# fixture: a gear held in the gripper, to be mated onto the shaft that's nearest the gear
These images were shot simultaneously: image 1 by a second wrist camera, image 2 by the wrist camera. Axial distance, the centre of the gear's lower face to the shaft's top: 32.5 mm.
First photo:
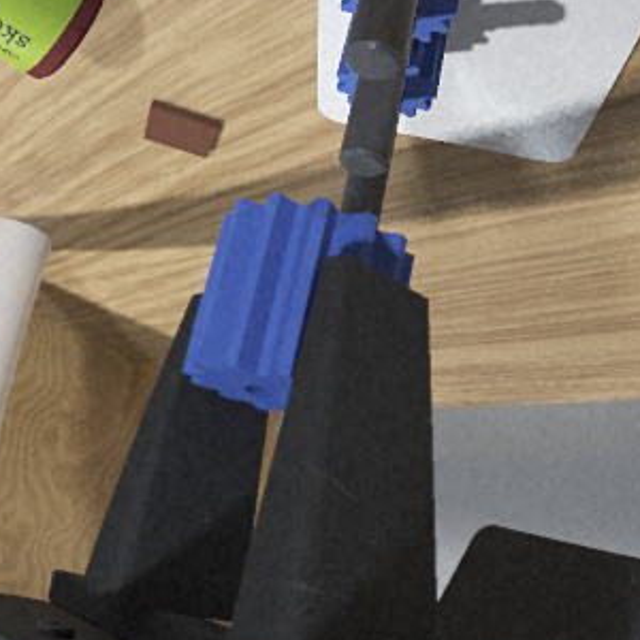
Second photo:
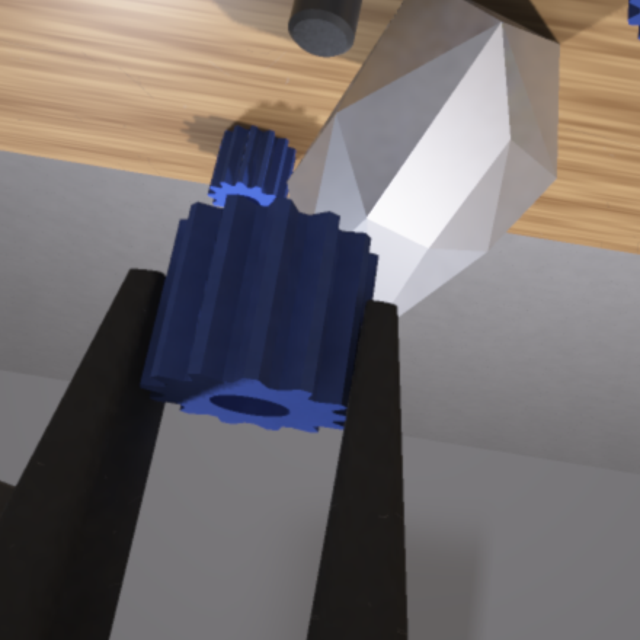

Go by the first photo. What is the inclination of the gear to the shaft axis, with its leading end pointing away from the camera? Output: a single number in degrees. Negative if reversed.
-1
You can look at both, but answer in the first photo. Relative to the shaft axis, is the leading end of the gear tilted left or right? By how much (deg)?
right, 1 deg
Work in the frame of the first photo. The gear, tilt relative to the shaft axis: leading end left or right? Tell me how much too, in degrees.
right, 1 deg
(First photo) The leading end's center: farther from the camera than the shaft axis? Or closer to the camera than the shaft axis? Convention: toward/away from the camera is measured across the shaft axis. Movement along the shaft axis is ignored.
closer
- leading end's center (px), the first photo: [318, 240]
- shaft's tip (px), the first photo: [372, 65]
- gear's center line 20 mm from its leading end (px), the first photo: [286, 379]
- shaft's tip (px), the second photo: [320, 38]
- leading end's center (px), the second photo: [280, 244]
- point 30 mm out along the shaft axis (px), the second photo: [279, 219]
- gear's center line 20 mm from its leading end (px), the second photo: [253, 387]
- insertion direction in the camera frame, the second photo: [0.15, -0.93, 0.35]
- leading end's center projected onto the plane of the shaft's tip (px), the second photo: [322, 49]
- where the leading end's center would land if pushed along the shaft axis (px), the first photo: [361, 57]
